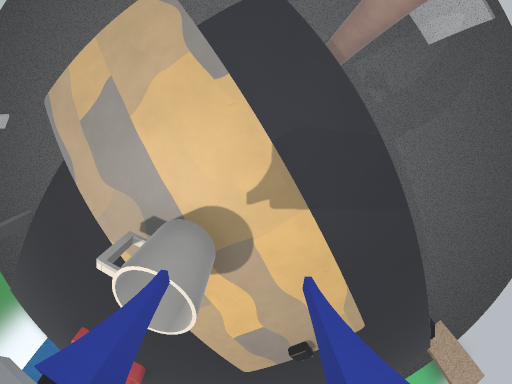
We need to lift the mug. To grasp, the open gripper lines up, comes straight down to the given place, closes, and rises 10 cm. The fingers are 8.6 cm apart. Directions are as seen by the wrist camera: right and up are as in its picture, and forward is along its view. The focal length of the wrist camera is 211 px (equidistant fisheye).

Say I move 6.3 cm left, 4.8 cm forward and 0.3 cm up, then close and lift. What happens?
A finger catches its edge, and pushes it aside.

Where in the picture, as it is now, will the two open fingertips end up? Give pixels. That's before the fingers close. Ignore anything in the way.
(129, 246) and (216, 255)
